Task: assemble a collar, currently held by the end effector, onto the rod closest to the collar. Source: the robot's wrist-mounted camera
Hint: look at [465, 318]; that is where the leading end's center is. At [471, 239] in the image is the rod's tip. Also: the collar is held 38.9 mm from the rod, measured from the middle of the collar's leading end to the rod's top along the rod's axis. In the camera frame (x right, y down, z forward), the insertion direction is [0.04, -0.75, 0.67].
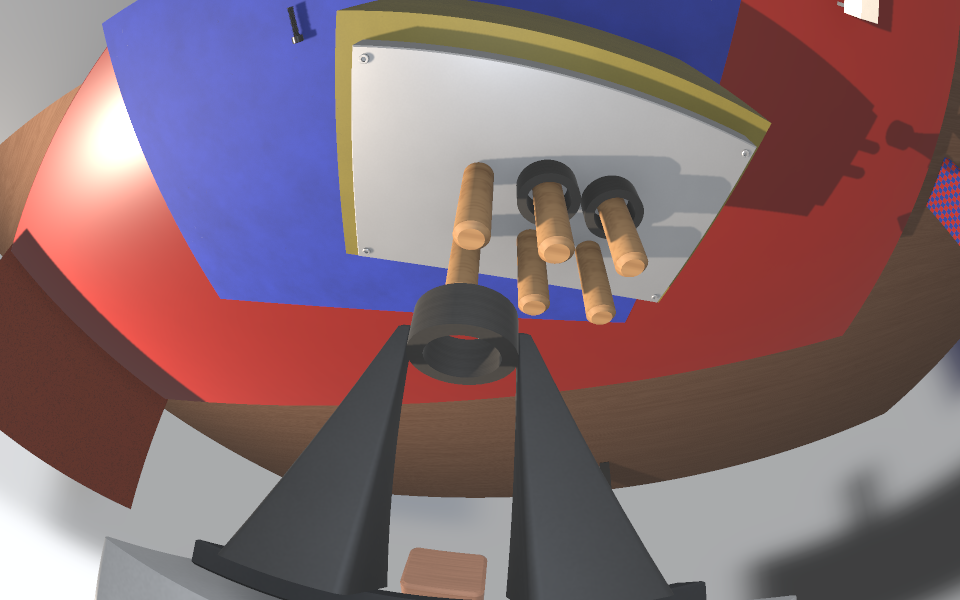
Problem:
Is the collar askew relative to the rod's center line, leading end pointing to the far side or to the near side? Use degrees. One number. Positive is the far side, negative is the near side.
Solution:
0
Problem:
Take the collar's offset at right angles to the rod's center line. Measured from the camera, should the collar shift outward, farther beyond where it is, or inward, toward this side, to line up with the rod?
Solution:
Outward
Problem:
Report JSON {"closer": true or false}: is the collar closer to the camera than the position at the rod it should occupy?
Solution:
{"closer": true}
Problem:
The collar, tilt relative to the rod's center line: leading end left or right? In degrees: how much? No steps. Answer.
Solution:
0°
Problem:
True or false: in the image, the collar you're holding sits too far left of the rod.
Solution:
False
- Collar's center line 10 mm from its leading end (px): [462, 349]
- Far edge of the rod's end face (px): [470, 249]
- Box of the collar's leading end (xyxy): [414, 282, 517, 347]
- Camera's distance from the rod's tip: 13.0 cm
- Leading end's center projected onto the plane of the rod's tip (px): [475, 227]
